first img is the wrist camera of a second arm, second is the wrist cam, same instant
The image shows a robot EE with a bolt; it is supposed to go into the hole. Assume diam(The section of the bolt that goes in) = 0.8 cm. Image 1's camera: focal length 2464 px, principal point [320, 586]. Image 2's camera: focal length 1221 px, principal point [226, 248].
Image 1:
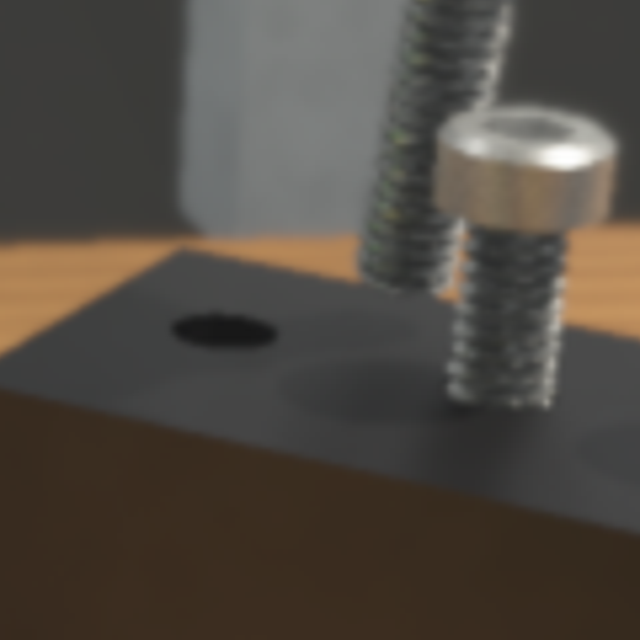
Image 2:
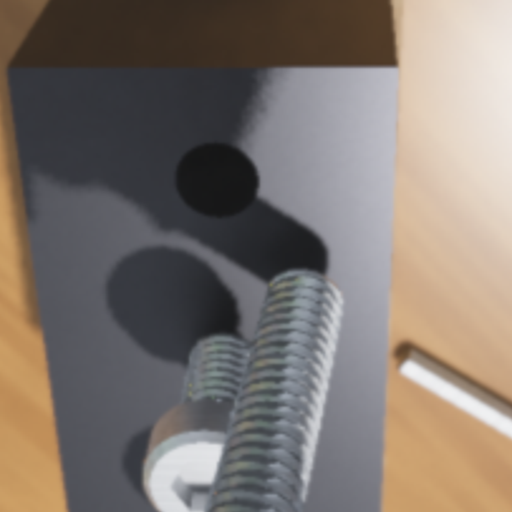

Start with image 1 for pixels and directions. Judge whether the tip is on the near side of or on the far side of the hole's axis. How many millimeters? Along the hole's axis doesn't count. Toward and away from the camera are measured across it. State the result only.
4.1 mm to the far side
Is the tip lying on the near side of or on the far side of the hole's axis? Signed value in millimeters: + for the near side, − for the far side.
-4.1
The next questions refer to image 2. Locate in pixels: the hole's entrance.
[217, 180]
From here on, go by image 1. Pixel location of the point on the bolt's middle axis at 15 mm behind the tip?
[437, 98]
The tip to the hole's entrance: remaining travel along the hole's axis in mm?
4.1 mm
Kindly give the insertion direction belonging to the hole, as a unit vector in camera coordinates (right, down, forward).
[-0.07, 0.90, 0.43]
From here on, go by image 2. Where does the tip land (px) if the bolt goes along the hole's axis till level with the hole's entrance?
[306, 275]
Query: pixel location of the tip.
[305, 297]
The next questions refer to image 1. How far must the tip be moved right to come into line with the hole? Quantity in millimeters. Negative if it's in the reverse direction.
-13.3
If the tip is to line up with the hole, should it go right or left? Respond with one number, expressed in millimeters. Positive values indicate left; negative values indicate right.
13.3
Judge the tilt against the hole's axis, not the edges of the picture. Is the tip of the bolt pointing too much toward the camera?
No
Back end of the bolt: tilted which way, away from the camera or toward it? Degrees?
Toward the camera, 10°
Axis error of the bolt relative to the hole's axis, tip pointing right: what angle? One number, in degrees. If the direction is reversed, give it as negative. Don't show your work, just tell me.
-5
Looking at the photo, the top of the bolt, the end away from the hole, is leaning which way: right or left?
right
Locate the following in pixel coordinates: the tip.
[402, 276]
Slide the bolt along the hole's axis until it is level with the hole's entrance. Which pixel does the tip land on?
[398, 326]
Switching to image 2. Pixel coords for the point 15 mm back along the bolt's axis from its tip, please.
[278, 406]
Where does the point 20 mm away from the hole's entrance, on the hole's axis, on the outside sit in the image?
[195, 290]
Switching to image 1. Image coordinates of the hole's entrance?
[224, 331]
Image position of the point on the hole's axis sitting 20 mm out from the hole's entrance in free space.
[238, 72]
